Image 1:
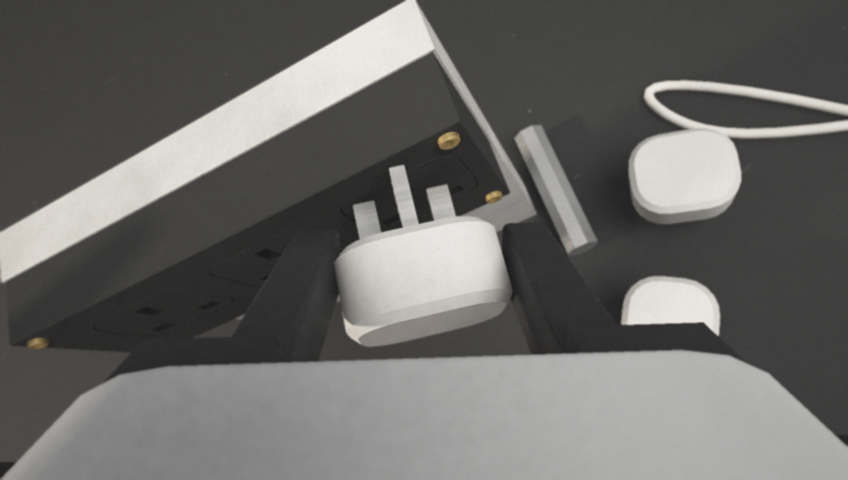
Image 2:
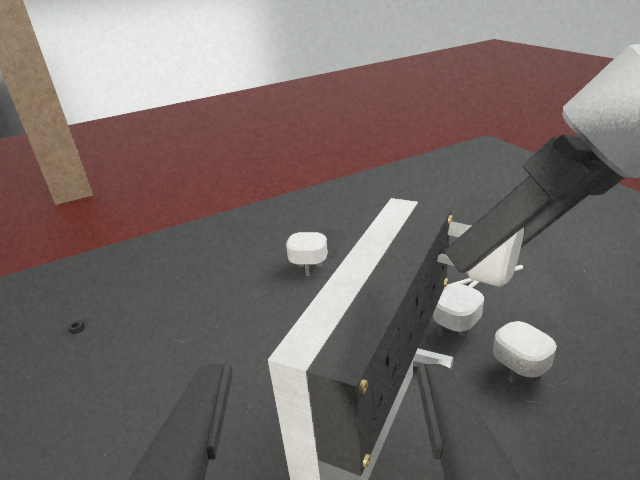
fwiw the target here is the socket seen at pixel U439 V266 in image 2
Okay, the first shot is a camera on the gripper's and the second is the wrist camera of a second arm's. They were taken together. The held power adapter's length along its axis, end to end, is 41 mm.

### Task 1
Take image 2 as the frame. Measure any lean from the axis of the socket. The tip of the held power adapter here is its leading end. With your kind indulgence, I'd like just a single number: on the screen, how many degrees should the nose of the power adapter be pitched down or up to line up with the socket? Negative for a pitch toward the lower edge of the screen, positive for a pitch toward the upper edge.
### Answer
-4°
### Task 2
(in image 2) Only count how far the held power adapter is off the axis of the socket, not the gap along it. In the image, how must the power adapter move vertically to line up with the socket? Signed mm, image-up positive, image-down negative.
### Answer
-17.6 mm
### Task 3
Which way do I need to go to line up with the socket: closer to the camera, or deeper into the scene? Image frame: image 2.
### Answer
Deeper into the scene.
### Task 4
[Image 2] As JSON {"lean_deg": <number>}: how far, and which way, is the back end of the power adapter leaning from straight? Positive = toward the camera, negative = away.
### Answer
{"lean_deg": 4}
